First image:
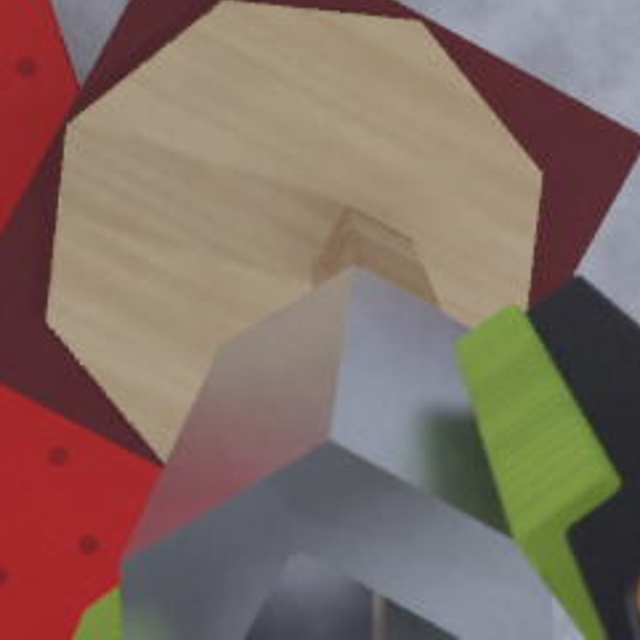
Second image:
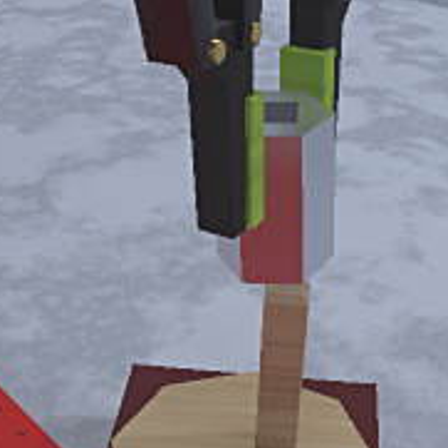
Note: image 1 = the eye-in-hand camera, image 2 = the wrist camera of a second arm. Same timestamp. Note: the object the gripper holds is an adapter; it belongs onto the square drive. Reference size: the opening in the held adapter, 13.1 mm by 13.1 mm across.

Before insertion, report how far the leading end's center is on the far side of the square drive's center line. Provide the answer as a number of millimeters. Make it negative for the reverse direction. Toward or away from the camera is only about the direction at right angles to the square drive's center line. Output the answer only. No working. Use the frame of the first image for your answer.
-1.4

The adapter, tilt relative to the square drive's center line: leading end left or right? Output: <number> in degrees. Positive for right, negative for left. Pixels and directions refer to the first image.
+5

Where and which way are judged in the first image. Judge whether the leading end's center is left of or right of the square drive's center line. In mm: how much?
3.9 mm left
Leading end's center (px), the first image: (358, 418)
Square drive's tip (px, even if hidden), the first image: (391, 388)
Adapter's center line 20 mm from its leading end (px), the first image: (350, 515)
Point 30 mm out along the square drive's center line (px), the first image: (421, 521)
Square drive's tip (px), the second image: (287, 285)
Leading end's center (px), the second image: (275, 255)
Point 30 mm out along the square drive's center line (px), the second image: (294, 188)
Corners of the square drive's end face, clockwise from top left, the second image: (270, 274), (307, 277), (306, 297), (267, 294)
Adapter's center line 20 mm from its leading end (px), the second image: (273, 190)
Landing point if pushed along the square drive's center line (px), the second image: (273, 287)
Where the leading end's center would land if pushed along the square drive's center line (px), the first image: (354, 382)

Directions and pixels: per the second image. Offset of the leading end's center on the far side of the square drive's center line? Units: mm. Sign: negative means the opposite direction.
-1.3

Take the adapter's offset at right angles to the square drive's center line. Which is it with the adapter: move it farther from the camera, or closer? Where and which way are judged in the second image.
Move it farther from the camera, 1.3 mm.
